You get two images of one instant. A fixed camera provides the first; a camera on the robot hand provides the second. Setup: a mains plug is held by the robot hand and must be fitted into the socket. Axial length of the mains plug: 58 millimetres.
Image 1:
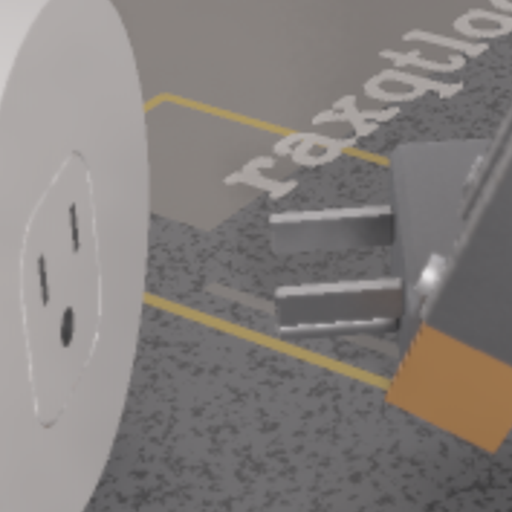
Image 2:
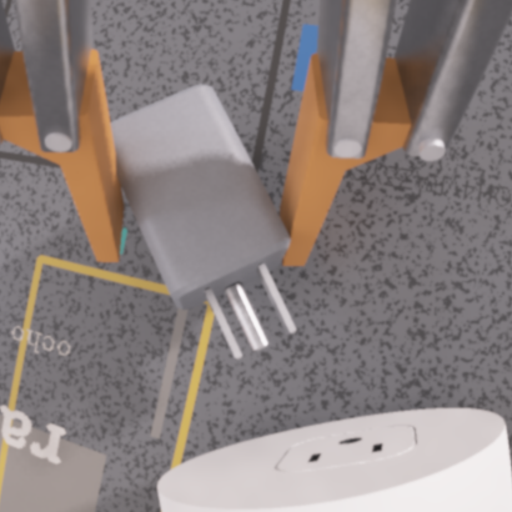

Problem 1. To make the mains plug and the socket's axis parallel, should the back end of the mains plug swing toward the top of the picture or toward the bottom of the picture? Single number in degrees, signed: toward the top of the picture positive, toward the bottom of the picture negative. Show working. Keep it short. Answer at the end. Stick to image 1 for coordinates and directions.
Tip at [274, 295]
10 mm back along its center line: [349, 290]
If it were straight, that would be at [348, 301]
The difference has a component of 11.5 px toward the top of the picture
At about 7.55 px/mm, that's 11.5 / 7.55 = 1.5 mm
Its back end leans asin(1.5 / 10) = 9° that way, so its tip points toward the bottom of the picture
Answer: -9
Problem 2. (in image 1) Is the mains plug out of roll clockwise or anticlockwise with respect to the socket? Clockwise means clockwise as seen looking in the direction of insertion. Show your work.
Across its tip, its midline runs from [271, 255] to [277, 337]
Matched to the socket, that would run from [272, 268] to [276, 324]
So it's rolled about 18° anticlockwise
Answer: Anticlockwise
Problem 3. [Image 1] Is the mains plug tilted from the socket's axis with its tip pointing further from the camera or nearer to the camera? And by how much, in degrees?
Nearer, 12 degrees
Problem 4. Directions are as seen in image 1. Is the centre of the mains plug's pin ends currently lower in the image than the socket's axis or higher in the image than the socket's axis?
Higher
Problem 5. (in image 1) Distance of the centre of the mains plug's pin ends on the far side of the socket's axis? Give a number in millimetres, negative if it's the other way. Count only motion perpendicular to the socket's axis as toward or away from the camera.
+18.2
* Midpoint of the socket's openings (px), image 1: [63, 288]
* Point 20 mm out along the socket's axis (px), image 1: [216, 300]
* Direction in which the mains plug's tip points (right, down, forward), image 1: [-1.00, 0.07, -0.05]
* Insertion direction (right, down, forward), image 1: [-0.98, -0.06, 0.17]
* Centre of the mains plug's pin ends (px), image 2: [264, 347]
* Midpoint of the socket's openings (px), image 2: [348, 447]
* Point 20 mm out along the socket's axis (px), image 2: [332, 353]
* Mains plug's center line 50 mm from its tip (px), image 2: [172, 155]
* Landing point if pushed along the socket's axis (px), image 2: [281, 448]
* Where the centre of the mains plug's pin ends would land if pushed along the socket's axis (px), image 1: [105, 282]
